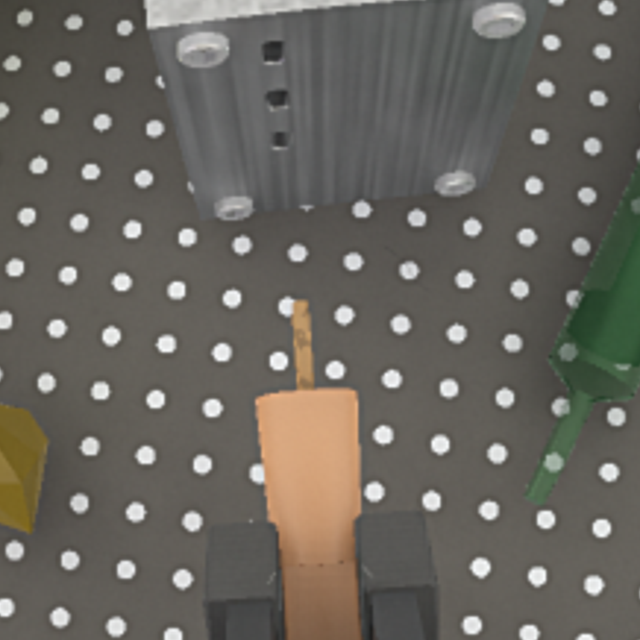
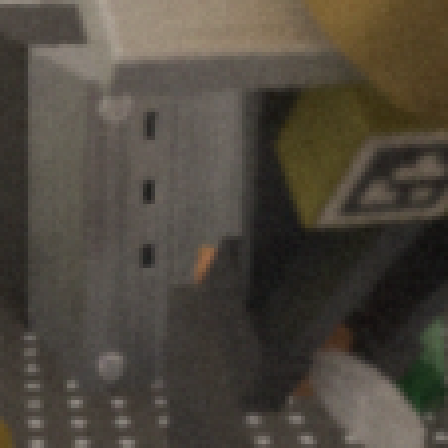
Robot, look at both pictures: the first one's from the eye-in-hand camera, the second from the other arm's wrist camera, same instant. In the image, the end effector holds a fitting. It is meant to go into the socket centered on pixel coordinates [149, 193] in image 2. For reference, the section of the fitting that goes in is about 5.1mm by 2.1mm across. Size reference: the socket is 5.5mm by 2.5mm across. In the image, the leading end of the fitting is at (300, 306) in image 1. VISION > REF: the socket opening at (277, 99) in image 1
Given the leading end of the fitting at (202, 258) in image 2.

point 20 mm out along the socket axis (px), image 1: (296, 250)
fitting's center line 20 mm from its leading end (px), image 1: (311, 467)
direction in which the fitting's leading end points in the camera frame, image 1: [-0.08, -0.99, 0.09]
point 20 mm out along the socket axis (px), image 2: (192, 222)
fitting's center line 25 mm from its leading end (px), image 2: (261, 311)
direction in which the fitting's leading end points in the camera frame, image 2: [-0.25, -0.36, 0.90]
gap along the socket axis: 26 mm
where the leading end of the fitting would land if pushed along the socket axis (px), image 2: (147, 217)
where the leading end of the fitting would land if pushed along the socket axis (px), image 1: (277, 115)
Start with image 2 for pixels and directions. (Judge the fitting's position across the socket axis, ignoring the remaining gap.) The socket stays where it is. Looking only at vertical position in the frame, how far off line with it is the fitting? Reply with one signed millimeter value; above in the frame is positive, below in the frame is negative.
-5 mm
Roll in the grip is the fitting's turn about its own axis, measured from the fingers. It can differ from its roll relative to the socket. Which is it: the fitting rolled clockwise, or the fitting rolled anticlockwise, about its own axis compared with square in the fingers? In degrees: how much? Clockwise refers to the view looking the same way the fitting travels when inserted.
Can't tell exactly from this view: probably between 31° clockwise and 6° anticlockwise. A closer look or another angle would help.
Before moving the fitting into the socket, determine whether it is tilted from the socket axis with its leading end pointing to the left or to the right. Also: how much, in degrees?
3° right
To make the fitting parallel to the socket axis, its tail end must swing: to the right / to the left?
right
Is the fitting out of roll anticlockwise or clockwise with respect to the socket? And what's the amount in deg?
Hard to tell from this view: somewhere between 32° clockwise and 5° anticlockwise. I'd look again from closer, or from another side.
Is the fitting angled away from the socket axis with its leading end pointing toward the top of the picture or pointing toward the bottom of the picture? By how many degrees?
1° up
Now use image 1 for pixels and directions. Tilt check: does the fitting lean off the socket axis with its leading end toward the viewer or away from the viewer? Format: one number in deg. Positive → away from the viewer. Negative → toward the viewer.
-1
